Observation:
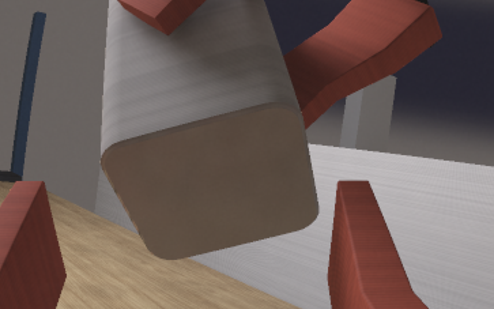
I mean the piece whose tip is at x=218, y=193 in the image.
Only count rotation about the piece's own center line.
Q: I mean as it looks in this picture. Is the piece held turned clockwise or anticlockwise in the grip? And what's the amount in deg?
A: clockwise, 16°

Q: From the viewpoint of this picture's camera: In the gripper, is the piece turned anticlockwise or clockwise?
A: clockwise
